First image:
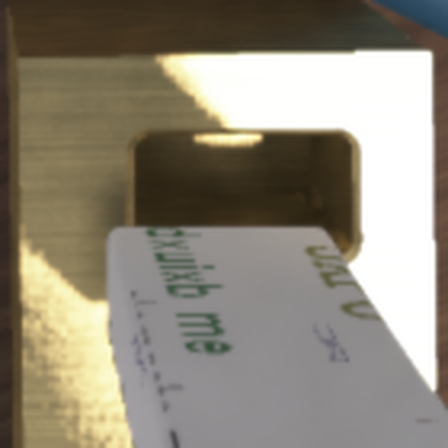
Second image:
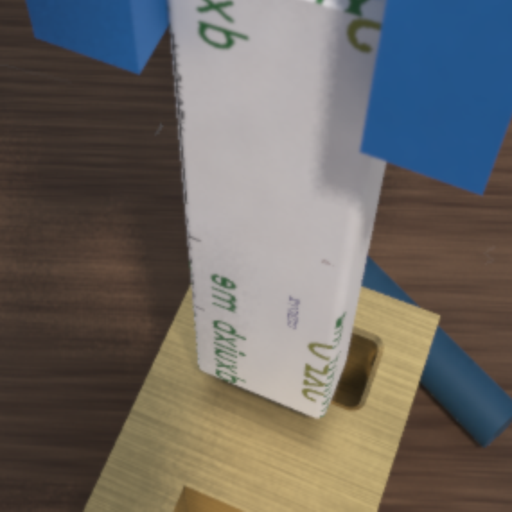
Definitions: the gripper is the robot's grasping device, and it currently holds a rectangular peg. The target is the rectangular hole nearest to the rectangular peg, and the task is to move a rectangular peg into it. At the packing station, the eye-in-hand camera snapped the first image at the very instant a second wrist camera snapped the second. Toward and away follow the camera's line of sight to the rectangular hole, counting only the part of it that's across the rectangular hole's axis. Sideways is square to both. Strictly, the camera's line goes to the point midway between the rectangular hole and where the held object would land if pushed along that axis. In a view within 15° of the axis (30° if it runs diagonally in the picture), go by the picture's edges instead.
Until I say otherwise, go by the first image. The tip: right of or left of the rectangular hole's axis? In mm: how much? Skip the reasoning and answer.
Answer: left, 6.5 mm
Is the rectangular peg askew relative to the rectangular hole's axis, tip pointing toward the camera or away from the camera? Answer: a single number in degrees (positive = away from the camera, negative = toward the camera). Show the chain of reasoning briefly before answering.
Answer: Tip at (217, 284)
30 mm back along its center line: (262, 390)
If it were straight, that would be at (266, 395)
The difference has a component of 5.9 px toward the camera
At about 11.79 px/mm, that's 5.9 / 11.79 = 0.5 mm
Its rear end leans asin(0.5 / 30) = 1° that way, so its tip points away from the camera
Answer: 1
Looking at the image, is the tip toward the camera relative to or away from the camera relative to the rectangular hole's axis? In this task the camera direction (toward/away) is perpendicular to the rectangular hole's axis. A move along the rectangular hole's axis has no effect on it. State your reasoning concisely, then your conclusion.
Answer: The first image: tip at (217, 284), rectangular hole at (245, 198)
The second image: tip at (272, 363), rectangular hole at (306, 350)
Let g be the gap along the axis, d the offset away from the first image's camera, and s the offset to the right in the first image
s ≈ -6.5 mm
In the first image it looks 5.8 mm out along the axis: 0.29 g + 0.95 d + 0.05 s = 5.8
In the second image it looks -3.1 mm out along the axis: 0.37 g - 0.9 d + 0.21 s = -3.1
Solving: g = 6.3 mm, d = 4.5 mm
Answer: away
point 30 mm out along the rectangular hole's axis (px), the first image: (297, 289)
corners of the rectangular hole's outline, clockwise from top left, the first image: (134, 138), (353, 135), (355, 258), (136, 261)
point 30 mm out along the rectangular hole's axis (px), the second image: (317, 274)
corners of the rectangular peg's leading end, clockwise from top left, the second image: (228, 316), (338, 360), (318, 413), (205, 366)
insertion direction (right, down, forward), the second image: [0.01, 0.58, 0.82]
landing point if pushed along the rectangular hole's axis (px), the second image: (271, 377)
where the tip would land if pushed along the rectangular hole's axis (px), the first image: (208, 265)
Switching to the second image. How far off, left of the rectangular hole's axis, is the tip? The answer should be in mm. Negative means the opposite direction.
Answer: 5.5
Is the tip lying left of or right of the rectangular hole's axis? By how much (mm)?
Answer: left, 5.5 mm
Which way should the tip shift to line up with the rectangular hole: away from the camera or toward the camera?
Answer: away
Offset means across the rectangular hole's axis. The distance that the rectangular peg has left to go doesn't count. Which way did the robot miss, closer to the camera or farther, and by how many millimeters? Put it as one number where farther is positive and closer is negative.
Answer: -5.6 mm
